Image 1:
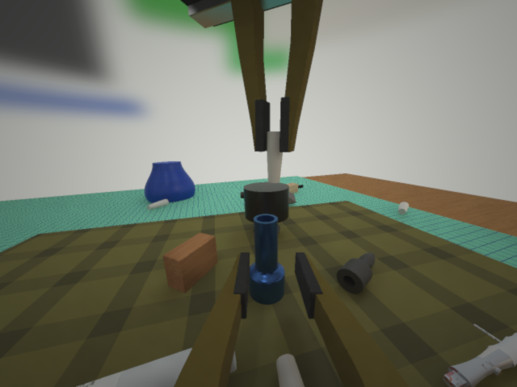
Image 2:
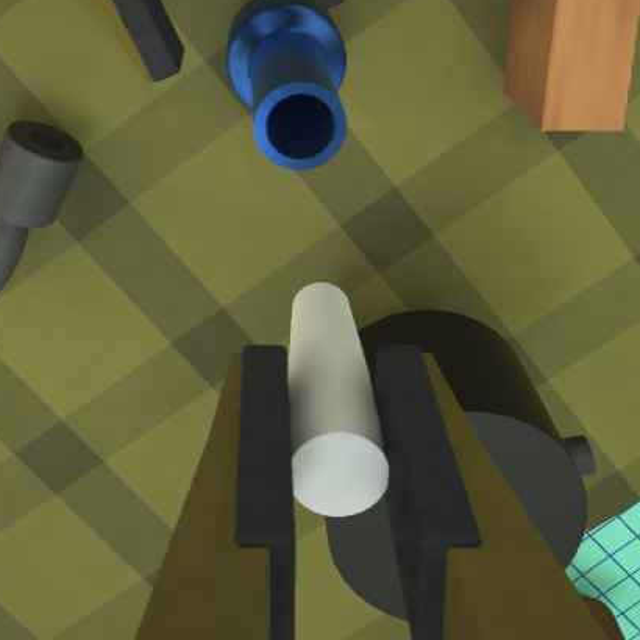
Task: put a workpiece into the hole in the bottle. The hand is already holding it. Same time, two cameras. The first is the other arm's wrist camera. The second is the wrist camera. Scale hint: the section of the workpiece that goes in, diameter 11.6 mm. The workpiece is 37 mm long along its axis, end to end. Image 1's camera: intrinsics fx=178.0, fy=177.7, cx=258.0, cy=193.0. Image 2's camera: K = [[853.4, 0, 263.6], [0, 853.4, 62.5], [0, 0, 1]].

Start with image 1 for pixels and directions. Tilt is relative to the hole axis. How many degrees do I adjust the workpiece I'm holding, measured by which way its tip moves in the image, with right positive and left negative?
2°

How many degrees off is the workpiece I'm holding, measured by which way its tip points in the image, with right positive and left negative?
-2°

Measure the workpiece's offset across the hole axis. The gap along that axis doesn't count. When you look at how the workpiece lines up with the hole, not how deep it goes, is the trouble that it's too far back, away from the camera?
Yes

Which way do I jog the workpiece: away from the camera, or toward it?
toward

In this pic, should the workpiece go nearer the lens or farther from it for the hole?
Nearer

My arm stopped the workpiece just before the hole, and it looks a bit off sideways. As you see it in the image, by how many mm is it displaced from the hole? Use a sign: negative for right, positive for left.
-6.3 mm

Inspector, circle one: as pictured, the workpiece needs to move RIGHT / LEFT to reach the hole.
Left

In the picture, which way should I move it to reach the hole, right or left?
left
